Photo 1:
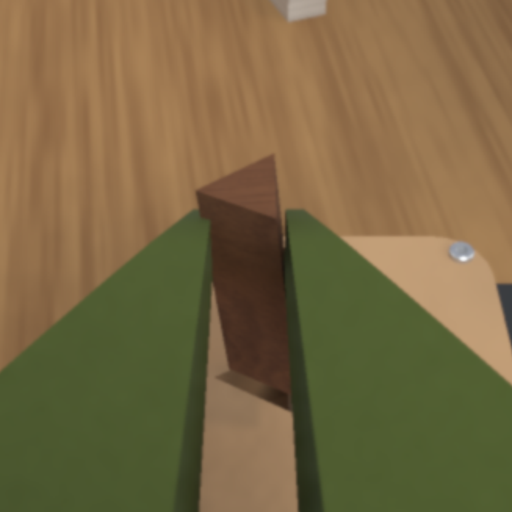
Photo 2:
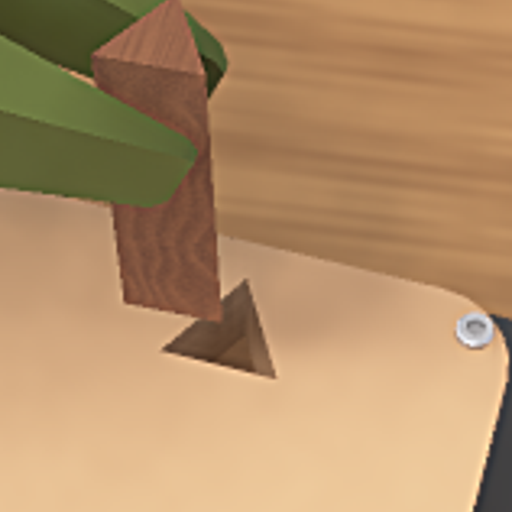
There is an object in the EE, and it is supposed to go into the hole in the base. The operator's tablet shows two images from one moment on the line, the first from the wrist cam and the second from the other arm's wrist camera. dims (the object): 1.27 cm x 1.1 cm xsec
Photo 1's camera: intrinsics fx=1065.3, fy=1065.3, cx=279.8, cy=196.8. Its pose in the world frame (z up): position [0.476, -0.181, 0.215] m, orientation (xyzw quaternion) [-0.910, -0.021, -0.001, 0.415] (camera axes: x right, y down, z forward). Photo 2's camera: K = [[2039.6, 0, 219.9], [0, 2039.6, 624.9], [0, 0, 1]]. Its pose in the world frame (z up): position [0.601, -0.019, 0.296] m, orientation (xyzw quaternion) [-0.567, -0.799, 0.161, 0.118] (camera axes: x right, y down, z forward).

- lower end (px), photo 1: x=273, y=366
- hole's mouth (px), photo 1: x=265, y=377
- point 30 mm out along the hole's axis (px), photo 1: x=267, y=253
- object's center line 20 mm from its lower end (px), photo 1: x=262, y=288
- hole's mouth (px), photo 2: x=228, y=335
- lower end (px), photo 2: x=181, y=290
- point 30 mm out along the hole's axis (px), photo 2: x=230, y=199
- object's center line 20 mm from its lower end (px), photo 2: x=171, y=180
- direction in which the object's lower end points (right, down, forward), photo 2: [0.04, 0.49, 0.87]
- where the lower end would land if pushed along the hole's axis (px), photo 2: x=182, y=332
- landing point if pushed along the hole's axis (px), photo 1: x=272, y=403

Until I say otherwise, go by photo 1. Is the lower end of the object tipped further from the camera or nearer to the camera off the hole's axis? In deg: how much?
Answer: 5 deg further

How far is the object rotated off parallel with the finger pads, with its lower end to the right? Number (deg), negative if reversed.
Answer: 6

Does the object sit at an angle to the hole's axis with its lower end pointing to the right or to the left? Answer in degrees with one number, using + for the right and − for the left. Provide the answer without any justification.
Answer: 5

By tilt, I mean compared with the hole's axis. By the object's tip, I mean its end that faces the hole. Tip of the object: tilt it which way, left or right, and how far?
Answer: 5° to the left

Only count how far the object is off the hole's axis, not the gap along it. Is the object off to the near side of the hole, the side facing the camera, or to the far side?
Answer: near

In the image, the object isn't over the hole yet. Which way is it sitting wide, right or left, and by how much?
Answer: Right, 1.3 mm

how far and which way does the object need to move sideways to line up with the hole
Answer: 1.3 mm left

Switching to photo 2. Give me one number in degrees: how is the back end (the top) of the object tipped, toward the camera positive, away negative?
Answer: -7°

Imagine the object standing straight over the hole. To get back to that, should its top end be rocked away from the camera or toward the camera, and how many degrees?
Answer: Toward the camera, 7 degrees.

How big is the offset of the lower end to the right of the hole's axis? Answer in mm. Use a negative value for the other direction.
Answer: -5.9

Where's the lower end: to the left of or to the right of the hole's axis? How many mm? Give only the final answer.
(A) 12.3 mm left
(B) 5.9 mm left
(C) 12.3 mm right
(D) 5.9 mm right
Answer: B
